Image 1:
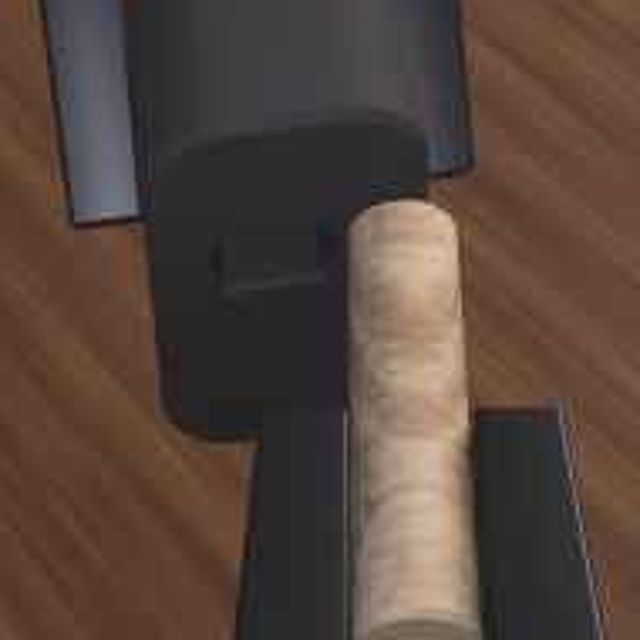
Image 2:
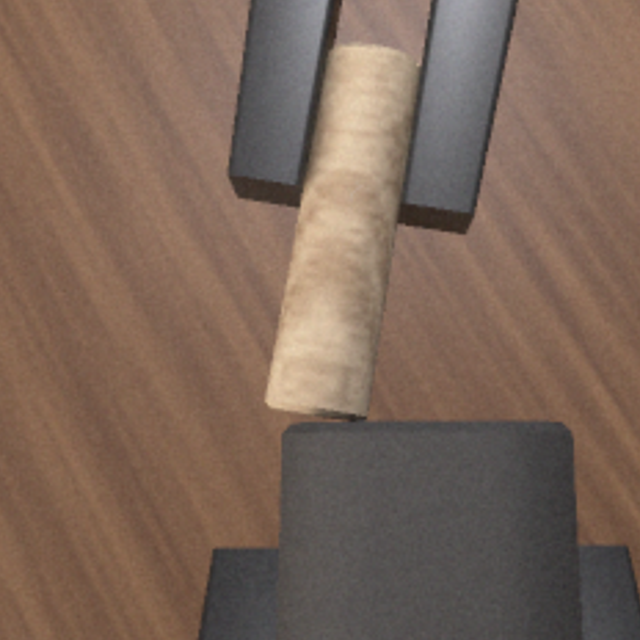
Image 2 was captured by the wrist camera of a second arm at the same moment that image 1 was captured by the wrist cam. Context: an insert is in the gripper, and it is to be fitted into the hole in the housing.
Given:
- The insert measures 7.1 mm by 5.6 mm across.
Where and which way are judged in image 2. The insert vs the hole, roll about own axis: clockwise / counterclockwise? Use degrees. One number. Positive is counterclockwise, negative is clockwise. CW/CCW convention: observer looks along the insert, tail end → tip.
-8
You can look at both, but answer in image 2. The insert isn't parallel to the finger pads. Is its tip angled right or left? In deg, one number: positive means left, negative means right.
0
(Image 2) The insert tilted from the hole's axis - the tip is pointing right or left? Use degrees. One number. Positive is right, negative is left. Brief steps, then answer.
Tip at [315, 415]
20 mm back along its center line: [363, 127]
If it were straight, that would be at [320, 124]
The difference has a component of 42.8 px right
At about 13.58 px/mm, that's 42.8 / 13.58 = 3.2 mm
Its tail end leans asin(3.2 / 20) = 9° that way, so its tip points left
Answer: -9
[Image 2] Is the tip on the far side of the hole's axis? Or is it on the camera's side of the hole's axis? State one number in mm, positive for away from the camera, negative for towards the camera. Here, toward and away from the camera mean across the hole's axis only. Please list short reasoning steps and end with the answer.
Image 2: tip at [315, 415], hole at [438, 425]
Image 1: tip at [402, 229], hole at [273, 260]
Let g be the gap along the axis, d the offset away from image 2's camera, and s the offset to the right in image 2
s ≈ -8.5 mm
In image 2 it looks 0.7 mm out along the axis: 1.0 g - 0.02 d = 0.7
In image 1 it looks -0.4 mm out along the axis: 0.83 g + 0.56 d - 0.04 s = -0.4
Solving: g = 0.7 mm, d = -2.3 mm
Answer: -2.3
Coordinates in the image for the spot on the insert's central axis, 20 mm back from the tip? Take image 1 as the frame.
[413, 541]
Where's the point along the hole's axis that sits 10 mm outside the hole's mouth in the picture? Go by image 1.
[293, 403]
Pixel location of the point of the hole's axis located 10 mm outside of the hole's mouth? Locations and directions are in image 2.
[436, 277]
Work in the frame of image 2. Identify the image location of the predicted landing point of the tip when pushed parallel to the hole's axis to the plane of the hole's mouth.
[315, 425]
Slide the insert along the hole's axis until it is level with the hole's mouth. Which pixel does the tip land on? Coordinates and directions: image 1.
[400, 221]
